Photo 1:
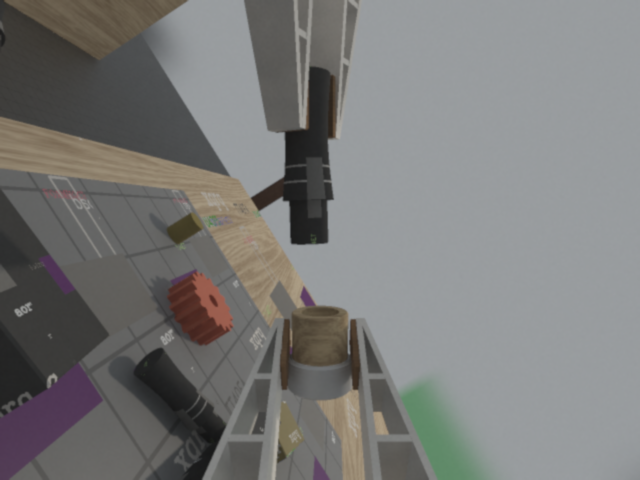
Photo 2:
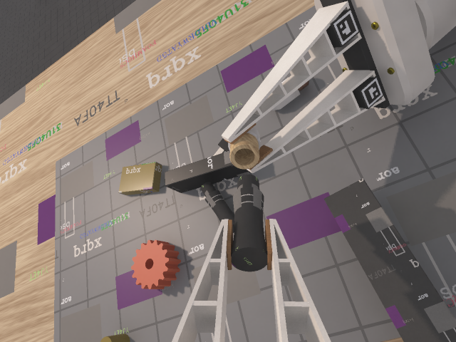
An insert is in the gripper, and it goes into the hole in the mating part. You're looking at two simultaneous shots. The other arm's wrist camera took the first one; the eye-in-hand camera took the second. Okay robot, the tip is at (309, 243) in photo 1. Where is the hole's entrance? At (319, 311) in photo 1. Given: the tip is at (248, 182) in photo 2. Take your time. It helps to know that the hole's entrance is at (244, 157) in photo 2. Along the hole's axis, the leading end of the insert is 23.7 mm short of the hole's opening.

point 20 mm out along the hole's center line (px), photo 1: (319, 254)
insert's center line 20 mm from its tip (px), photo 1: (307, 184)
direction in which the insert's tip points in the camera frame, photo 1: [0.03, 1.00, 0.05]
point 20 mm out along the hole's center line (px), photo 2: (245, 174)
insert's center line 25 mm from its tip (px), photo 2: (248, 211)
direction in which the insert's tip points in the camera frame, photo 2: [0.04, -0.60, 0.80]
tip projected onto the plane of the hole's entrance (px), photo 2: (247, 161)
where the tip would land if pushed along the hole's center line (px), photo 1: (309, 311)
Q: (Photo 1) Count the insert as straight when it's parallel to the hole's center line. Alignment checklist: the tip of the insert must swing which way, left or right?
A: left
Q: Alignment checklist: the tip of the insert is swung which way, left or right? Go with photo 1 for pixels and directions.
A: right
